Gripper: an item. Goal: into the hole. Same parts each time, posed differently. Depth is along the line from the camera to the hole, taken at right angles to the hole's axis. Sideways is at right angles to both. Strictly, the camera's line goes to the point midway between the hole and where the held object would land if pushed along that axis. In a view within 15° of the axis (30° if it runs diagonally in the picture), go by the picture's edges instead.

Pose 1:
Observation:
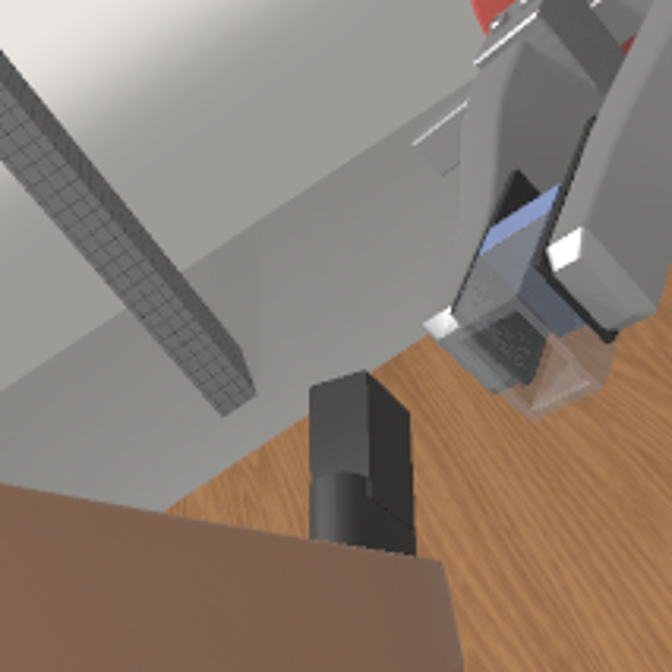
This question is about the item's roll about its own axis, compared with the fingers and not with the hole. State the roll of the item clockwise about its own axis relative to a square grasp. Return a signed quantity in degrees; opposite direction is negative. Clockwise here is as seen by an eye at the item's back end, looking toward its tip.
4
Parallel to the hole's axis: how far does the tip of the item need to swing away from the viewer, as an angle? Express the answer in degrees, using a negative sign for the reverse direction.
4
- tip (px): (360,397)

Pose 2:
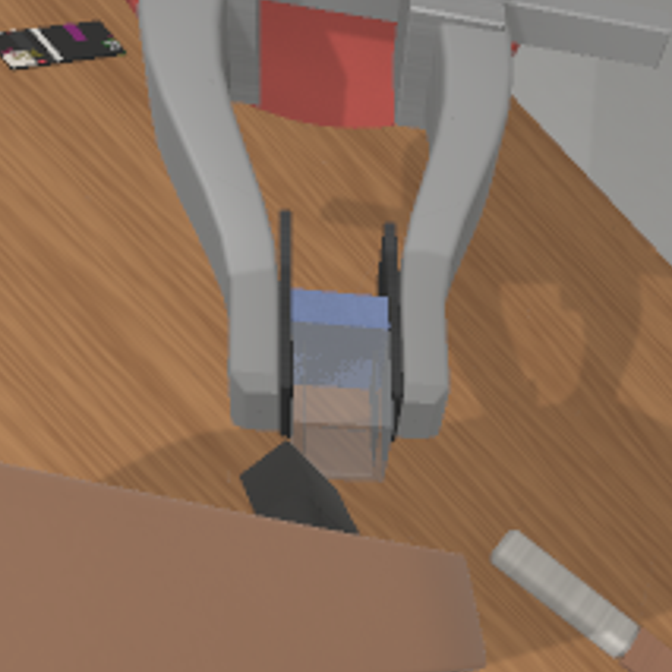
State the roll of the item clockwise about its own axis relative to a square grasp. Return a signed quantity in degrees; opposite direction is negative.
-1
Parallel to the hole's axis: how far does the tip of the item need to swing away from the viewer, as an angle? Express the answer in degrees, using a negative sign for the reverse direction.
-30
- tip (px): (287,480)

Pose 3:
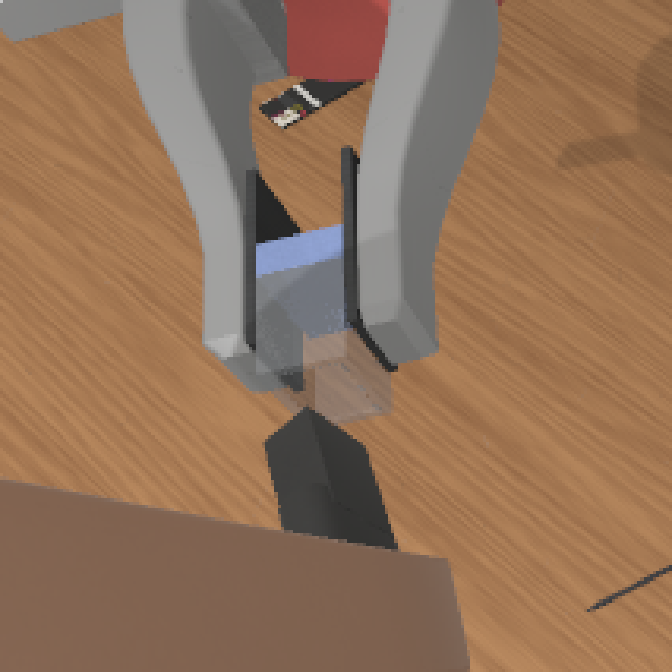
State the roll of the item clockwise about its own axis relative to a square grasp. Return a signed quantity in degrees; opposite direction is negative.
-7
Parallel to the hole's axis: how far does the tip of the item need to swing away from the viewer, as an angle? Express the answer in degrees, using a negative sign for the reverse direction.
-18
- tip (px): (314,441)

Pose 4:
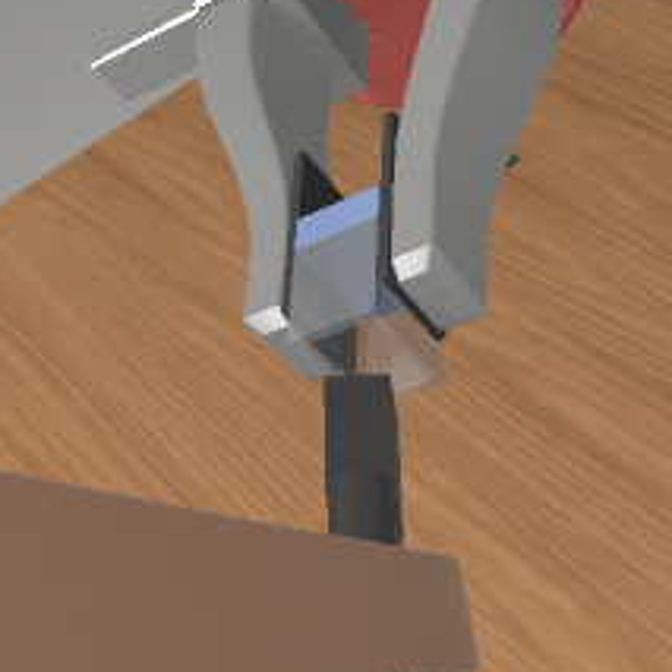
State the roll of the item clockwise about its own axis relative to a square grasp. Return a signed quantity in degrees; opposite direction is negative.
29
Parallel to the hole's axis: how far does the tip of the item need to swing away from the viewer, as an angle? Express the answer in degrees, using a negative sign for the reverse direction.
6
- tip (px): (362,397)

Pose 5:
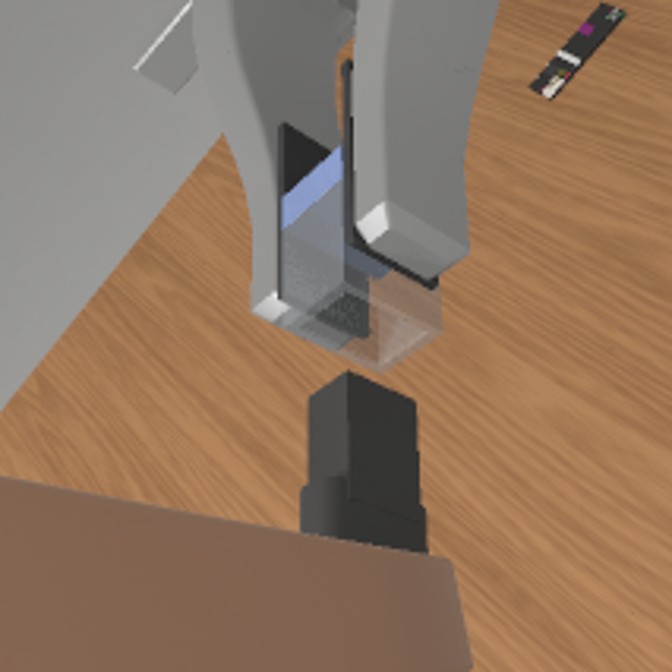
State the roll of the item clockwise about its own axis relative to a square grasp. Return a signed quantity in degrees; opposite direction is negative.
-17
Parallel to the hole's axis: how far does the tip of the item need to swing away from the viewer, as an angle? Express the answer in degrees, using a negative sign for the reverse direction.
0
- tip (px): (362,397)

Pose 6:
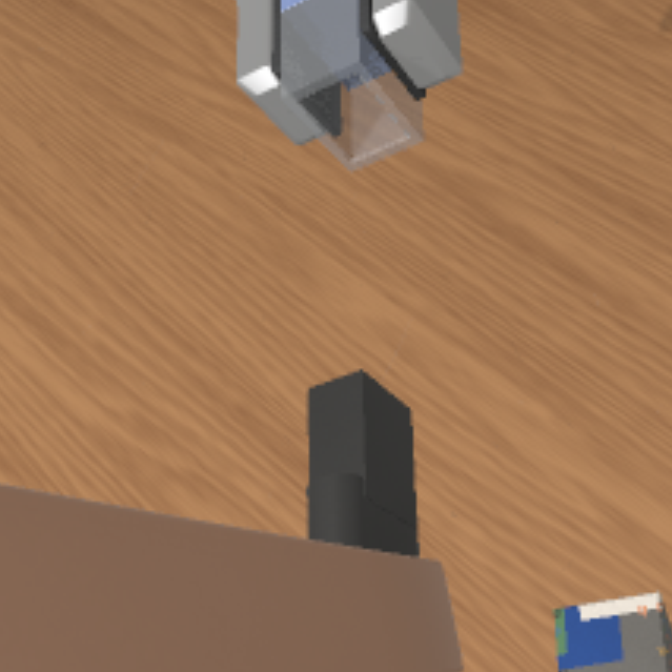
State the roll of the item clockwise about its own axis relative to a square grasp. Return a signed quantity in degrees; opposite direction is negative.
0
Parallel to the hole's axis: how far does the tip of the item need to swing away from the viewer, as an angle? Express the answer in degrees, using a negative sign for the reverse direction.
0
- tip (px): (361,397)

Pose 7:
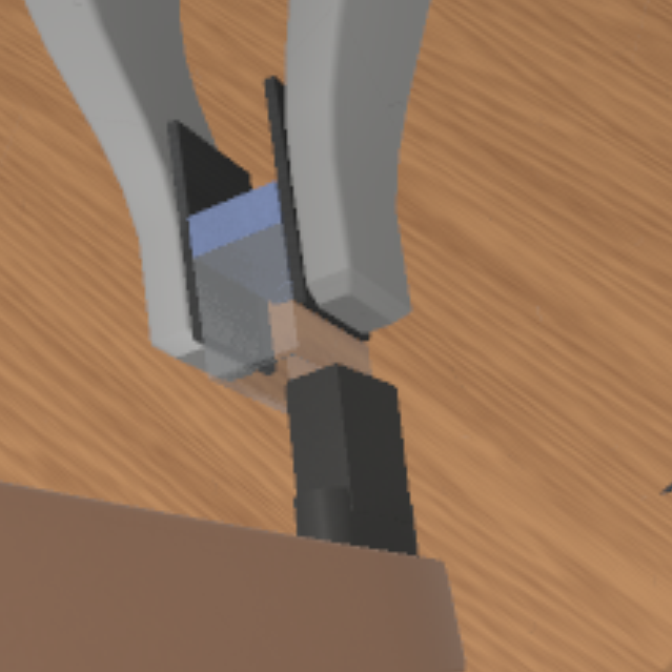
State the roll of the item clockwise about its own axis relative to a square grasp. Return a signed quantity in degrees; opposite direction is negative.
-6
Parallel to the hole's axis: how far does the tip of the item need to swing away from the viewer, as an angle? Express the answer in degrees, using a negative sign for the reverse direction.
3
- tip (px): (341,383)

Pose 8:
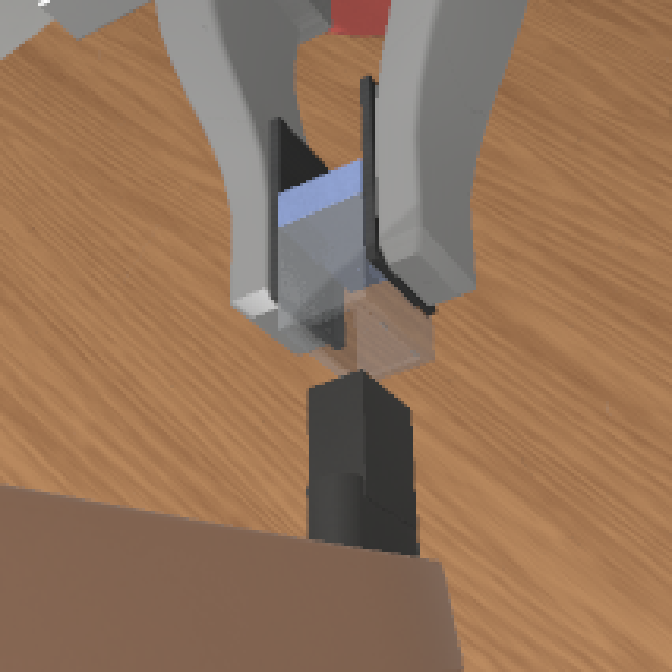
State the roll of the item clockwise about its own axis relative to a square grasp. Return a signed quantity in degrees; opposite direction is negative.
0
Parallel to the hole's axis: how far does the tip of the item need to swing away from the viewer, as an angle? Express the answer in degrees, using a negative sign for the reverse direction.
0
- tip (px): (361,397)
